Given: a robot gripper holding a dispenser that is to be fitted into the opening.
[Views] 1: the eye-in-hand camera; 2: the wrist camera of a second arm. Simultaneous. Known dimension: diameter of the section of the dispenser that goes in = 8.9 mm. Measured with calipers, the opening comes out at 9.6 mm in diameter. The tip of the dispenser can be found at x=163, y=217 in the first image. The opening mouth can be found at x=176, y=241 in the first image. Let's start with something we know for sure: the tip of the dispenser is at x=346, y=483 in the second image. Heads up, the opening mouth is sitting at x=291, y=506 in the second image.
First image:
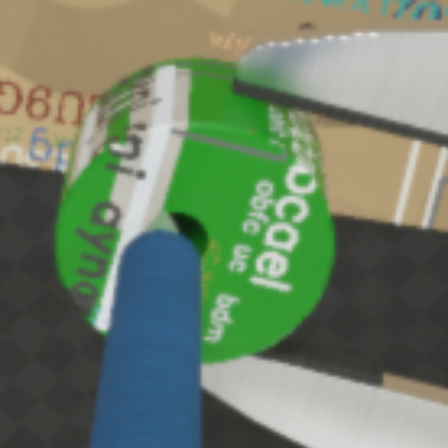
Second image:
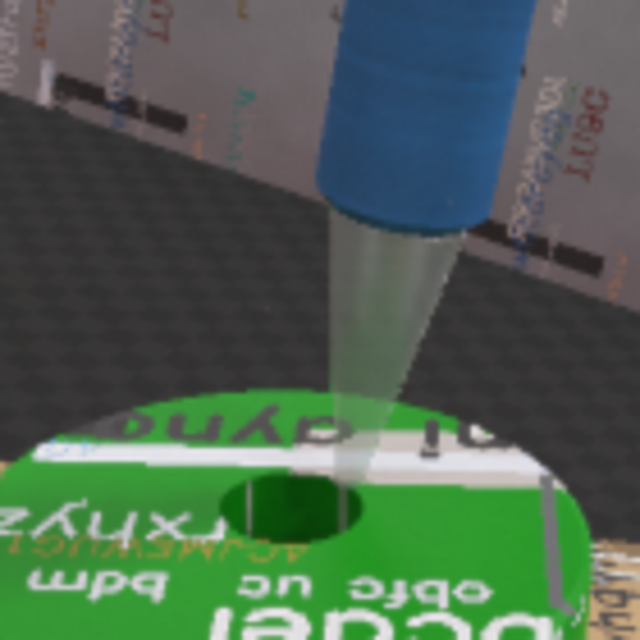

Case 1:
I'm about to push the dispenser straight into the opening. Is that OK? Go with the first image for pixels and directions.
Not yet. Tilt the dispenser's tail end 10° further from the camera, pivoting on its tip. Shift the dispenser 2 mm to the right and 4 mm further from the camera. Then push it straight in.
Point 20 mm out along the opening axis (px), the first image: x=172, y=316
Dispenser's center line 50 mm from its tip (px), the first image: x=151, y=367
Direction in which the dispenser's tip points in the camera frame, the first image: [0.04, -0.41, 0.91]
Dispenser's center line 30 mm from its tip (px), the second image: x=432, y=43
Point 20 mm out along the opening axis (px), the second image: x=286, y=221
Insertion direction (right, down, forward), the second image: [0.01, 0.87, 0.50]
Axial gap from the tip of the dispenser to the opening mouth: 0 mm
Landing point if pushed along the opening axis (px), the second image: x=346, y=487
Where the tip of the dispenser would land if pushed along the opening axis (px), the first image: x=163, y=216
